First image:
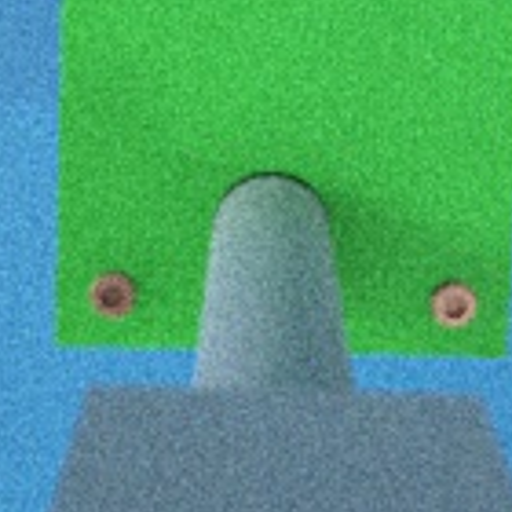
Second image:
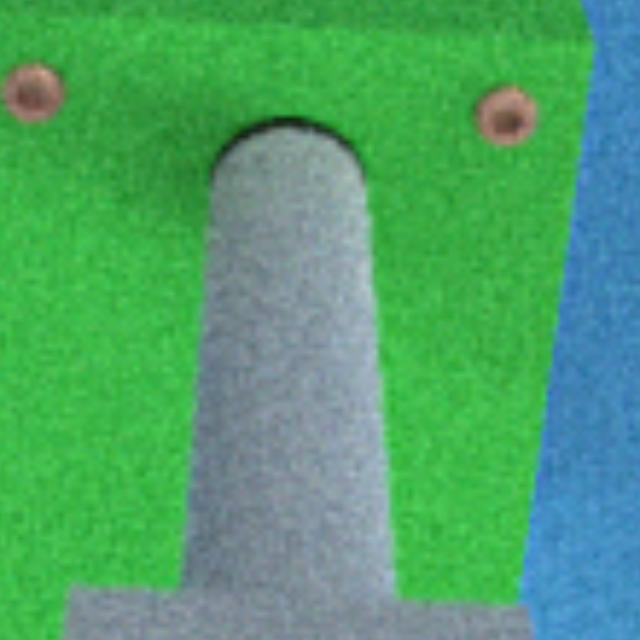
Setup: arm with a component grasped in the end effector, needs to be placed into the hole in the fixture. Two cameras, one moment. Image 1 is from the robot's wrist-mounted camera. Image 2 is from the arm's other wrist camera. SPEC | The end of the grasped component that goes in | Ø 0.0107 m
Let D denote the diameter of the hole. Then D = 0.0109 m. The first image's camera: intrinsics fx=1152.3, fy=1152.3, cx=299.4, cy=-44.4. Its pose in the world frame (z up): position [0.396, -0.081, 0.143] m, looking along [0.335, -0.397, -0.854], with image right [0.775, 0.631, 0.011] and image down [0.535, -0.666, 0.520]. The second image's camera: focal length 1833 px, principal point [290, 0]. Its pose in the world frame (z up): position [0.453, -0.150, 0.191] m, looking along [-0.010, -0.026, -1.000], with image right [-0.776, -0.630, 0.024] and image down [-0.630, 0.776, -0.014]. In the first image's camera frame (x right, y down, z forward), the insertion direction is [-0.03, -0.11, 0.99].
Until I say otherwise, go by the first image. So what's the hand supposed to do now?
It's lined up and straight, so guide it straight in.
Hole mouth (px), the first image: [271, 227]
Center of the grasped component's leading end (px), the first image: [270, 232]
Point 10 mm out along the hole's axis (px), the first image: [272, 268]
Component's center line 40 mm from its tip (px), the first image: [275, 472]
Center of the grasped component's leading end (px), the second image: [288, 197]
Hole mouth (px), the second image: [287, 186]
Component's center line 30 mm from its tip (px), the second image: [287, 483]
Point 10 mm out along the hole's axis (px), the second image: [287, 264]
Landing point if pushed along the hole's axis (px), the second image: [288, 186]
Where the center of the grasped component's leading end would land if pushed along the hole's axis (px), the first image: [270, 227]
